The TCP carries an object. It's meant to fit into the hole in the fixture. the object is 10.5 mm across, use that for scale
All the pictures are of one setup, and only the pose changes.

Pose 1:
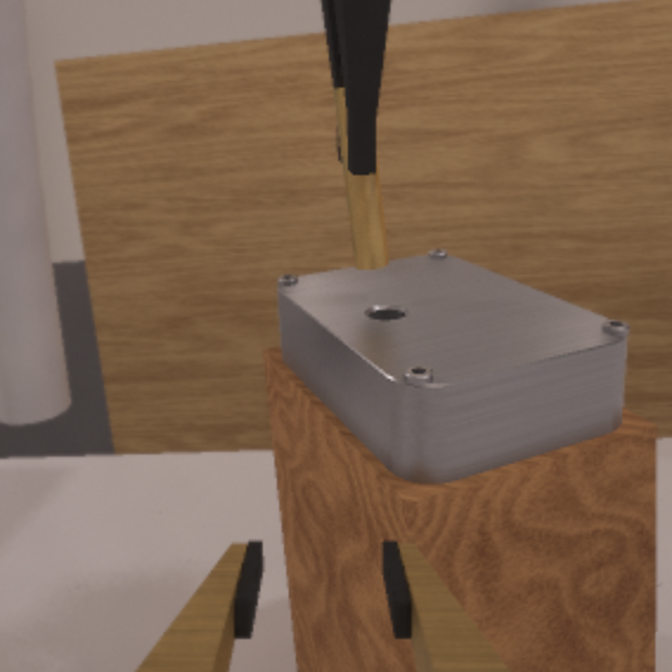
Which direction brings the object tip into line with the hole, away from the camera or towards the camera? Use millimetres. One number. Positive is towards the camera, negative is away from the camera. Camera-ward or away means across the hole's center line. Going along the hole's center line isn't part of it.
13

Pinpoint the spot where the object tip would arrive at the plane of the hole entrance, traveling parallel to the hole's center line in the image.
(372, 297)

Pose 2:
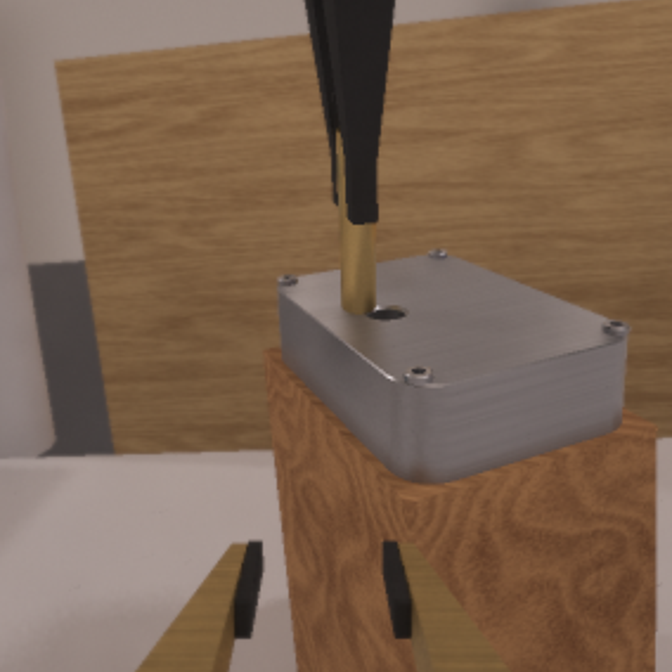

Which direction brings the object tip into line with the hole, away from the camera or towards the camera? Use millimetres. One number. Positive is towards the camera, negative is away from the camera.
4

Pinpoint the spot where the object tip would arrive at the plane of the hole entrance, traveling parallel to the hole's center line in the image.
(358, 308)

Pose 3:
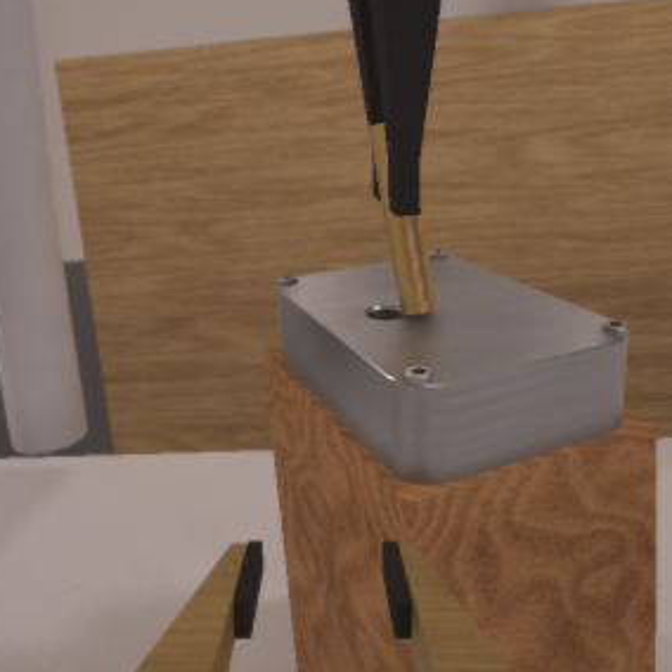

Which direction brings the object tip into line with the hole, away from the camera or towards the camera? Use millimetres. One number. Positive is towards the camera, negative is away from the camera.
-3

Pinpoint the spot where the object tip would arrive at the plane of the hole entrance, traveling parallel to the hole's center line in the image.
(419, 315)

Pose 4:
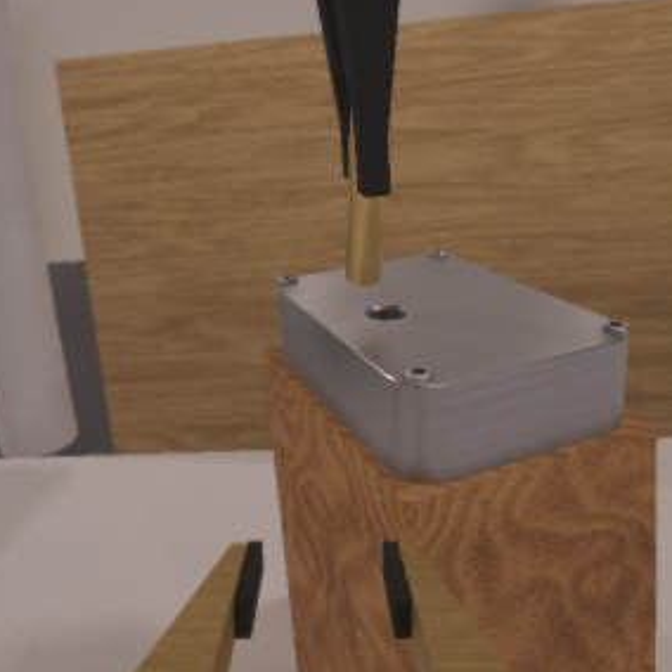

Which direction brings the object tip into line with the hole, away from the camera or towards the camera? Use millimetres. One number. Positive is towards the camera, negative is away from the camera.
2

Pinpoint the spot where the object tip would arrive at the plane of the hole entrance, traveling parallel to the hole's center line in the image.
(364, 310)

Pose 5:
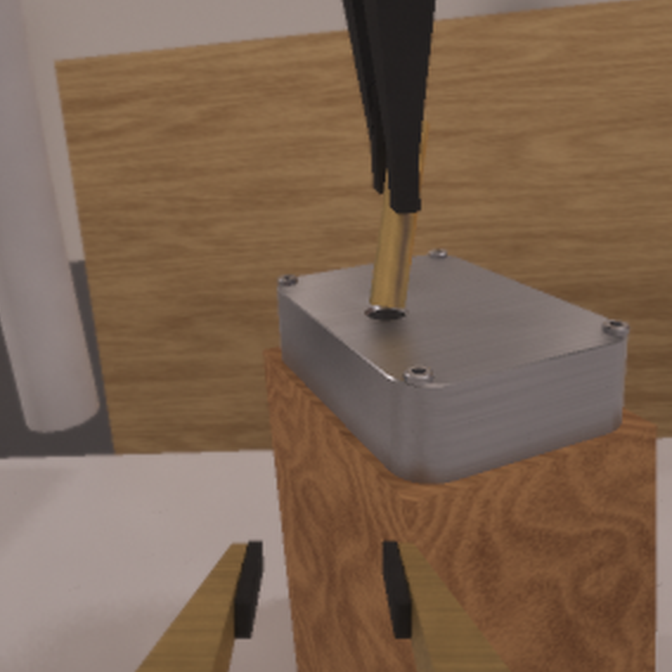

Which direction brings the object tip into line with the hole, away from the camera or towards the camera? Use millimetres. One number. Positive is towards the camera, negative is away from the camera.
-4

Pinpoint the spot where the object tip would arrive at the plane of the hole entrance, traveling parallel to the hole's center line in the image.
(387, 317)
